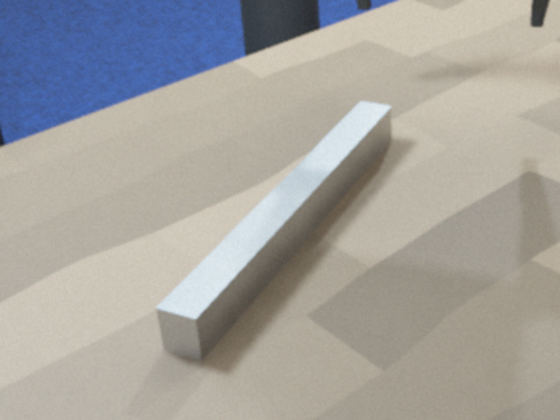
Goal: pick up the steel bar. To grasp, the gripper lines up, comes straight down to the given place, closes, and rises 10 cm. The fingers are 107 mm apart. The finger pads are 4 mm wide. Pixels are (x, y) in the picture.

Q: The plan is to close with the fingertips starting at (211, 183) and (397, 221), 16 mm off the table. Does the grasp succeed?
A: Yes
